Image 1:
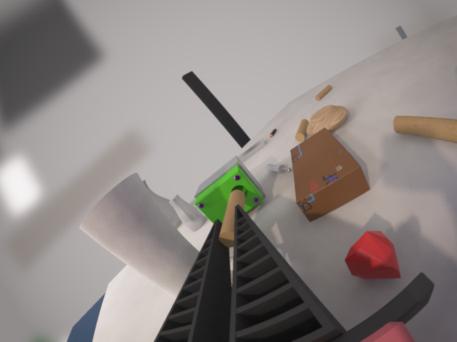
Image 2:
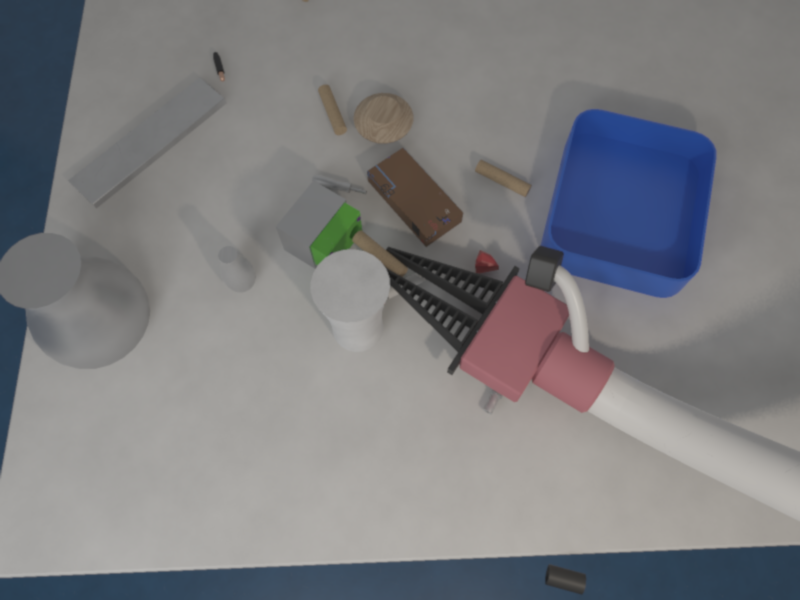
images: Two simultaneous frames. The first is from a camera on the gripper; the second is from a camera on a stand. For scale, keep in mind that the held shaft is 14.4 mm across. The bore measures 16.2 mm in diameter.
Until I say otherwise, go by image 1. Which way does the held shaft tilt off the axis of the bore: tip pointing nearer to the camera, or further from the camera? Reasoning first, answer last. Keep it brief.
If it were straight, the held shaft would be seen about 23° from end-on
It's seen about 29° from end-on
Its rear end leans 29 - 23 = 6° further from the camera, so its tip points nearer to the camera
Answer: Nearer

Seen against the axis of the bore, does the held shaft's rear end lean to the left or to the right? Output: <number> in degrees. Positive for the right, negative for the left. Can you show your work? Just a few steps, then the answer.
Tip at (237, 196)
50 mm back along its center line: (231, 229)
If it were straight, that would be at (240, 224)
The difference has a component of 9.8 px to the left
At about 1.43 px/mm, that's 9.8 / 1.43 = 6.9 mm
Its rear end leans asin(6.9 / 50) = 8° that way, so its tip points to the right
Answer: -8

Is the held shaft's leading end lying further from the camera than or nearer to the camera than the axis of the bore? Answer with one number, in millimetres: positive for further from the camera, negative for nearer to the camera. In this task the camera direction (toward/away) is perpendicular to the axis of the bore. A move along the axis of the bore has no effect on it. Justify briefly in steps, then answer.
Image 1: tip at (237, 196), bore at (239, 192)
Image 2: tip at (357, 236), bore at (354, 231)
Let g be the gap along the axis, d the offset away from image 1's camera, and s the offset to the right in image 1
s ≈ -2.2 mm
In image 1 it looks 3.2 mm out along the axis: 0.37 g + 0.93 d + 0.02 s = 3.2
In image 2 it looks 5.1 mm out along the axis: 0.95 g + 0.19 d + 0.25 s = 5.1
Solving: g = 5.7 mm, d = 1.2 mm
Answer: +1.2

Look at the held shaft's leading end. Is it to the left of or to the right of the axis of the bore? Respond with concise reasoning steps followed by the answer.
Tip at (237, 196), bore at (239, 192)
Gap along the axis ≈ 5.7 mm
Pushed straight in, it lands at (237, 194)
Its miss has a component of 2.3 px to the left
Scale that way ≈ 1.04 px/mm
Offset = 2.3 / 1.04 = 2.2 mm
Answer: Left

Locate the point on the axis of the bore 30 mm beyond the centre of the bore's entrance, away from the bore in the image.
(241, 206)

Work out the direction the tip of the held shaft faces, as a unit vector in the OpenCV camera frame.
[0.13, -0.35, 0.93]

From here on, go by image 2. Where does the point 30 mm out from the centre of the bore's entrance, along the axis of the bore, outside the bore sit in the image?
(379, 246)

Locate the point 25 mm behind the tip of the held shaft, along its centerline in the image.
(375, 251)

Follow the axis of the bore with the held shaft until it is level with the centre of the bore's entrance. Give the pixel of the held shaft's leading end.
(352, 233)

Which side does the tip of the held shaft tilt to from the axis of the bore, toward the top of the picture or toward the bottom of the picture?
Up

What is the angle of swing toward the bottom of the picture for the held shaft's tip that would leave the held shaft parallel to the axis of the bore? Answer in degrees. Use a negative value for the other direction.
+9
